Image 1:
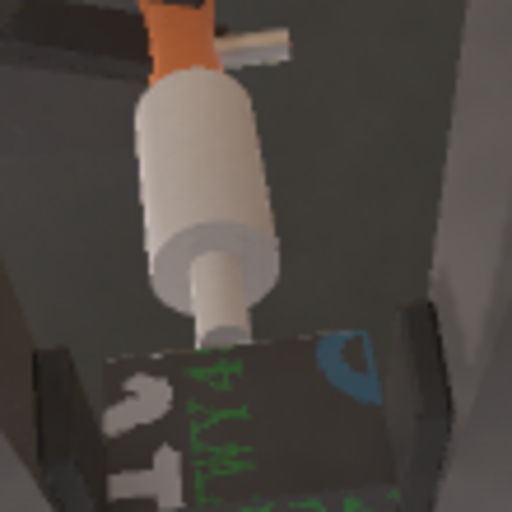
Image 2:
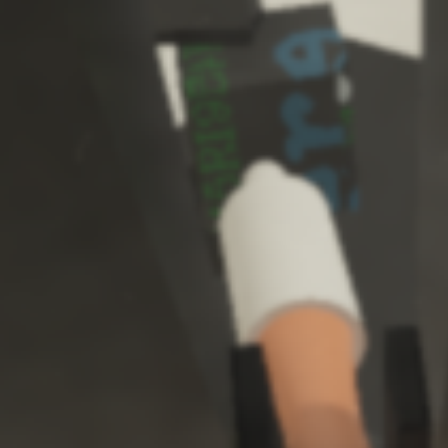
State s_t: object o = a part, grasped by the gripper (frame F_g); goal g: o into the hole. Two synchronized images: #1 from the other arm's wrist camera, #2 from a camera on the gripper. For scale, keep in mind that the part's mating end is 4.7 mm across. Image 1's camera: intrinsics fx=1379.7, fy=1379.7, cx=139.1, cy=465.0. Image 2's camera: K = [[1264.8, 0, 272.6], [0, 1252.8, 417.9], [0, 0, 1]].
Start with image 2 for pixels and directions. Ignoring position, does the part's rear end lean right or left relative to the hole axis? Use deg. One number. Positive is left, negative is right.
-3

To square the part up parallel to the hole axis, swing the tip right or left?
Right

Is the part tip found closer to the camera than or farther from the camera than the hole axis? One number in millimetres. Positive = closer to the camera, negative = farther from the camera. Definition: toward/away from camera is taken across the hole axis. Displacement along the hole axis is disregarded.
4

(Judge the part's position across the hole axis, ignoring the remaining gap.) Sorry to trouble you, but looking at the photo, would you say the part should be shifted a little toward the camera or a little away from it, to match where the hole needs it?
away
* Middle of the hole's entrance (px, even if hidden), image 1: (279, 395)
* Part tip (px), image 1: (225, 343)
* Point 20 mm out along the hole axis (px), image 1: (253, 228)
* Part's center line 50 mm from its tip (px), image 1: (179, 12)
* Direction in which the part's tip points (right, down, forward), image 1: [0.06, 0.78, -0.62]
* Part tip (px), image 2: (264, 179)
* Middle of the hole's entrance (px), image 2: (266, 179)
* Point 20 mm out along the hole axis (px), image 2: (281, 277)
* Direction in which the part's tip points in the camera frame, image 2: [-0.13, -0.66, 0.74]
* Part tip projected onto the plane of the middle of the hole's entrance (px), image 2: (260, 151)
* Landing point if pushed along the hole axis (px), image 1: (232, 399)
